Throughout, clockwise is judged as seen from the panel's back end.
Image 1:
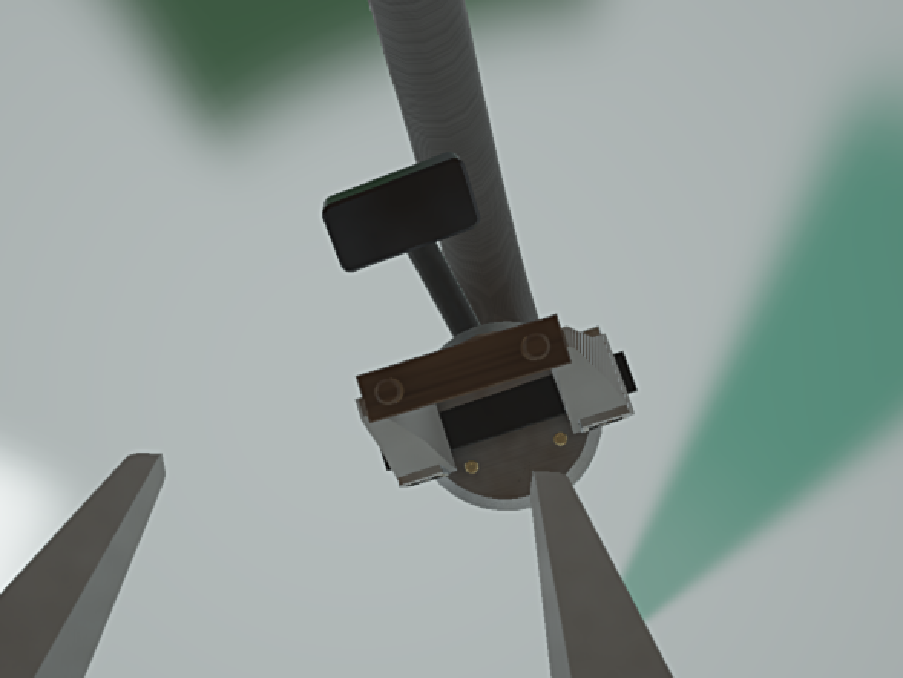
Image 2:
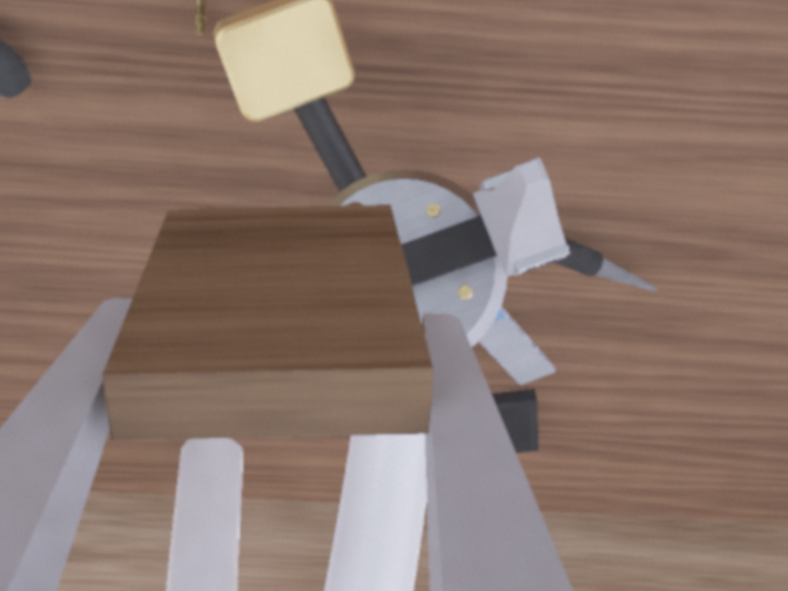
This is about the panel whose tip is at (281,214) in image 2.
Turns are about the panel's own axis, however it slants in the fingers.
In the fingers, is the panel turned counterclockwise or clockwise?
Counterclockwise
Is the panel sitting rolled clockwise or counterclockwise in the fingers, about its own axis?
Counterclockwise
